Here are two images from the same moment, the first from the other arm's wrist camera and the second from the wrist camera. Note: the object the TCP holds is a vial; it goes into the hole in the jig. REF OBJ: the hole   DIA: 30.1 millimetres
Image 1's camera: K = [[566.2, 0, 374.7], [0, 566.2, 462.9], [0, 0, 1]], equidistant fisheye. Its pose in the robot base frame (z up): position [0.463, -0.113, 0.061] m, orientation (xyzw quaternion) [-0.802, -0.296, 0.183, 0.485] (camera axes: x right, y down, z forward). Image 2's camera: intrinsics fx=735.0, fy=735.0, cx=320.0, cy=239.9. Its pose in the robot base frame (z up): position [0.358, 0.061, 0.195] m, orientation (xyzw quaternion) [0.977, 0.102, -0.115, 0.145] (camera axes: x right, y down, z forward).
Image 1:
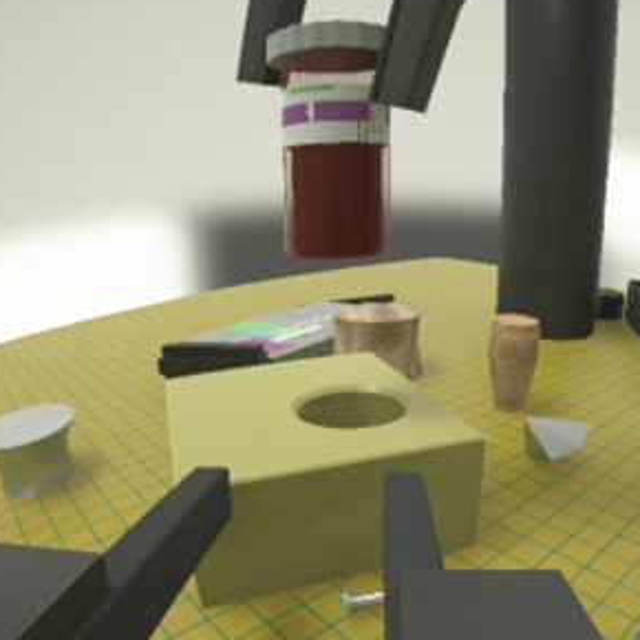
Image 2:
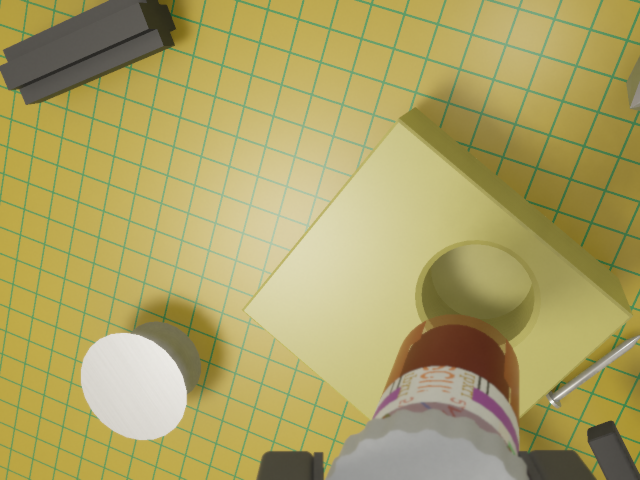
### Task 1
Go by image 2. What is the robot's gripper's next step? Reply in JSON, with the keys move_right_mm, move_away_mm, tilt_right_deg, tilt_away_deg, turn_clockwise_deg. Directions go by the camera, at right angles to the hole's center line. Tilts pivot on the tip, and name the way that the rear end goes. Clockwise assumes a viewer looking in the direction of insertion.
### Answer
{"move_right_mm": 1.5, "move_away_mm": -1.8, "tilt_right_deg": 0, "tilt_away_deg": 0, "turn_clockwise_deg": 0}
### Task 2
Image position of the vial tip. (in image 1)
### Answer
(338, 253)
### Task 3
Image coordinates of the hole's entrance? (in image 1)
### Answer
(351, 404)
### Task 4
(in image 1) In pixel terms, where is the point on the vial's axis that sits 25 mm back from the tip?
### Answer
(336, 156)
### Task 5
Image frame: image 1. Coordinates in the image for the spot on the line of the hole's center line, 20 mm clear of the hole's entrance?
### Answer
(349, 334)
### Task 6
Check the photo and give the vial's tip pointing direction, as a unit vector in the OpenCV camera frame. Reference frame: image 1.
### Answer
[0.01, 0.89, 0.46]
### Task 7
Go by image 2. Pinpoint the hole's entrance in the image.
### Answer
(476, 299)
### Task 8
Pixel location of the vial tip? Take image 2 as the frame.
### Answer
(457, 369)
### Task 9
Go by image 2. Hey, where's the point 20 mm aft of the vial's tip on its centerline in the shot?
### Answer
(448, 413)
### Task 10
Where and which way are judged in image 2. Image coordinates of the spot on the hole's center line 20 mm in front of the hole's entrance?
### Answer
(471, 327)
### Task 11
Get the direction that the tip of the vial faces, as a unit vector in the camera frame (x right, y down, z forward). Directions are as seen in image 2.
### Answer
[0.26, -0.26, 0.93]
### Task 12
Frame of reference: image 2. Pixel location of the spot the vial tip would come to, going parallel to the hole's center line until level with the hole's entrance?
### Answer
(469, 304)
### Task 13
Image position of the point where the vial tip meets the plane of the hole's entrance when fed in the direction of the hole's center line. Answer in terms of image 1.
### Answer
(342, 405)
